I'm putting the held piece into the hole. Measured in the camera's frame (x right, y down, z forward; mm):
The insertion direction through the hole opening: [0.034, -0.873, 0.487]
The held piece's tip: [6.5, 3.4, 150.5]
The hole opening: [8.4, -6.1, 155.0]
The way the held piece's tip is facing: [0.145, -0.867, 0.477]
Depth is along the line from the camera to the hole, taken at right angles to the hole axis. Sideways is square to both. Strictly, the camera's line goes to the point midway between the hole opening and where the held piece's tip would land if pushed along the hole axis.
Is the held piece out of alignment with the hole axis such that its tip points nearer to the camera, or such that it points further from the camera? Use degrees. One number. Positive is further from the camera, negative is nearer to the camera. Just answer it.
0
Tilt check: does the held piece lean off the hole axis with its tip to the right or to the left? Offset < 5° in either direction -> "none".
Right
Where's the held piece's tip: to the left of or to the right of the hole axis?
Left
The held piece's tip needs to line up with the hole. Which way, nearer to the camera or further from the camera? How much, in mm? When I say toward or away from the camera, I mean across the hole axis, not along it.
0.6 mm nearer
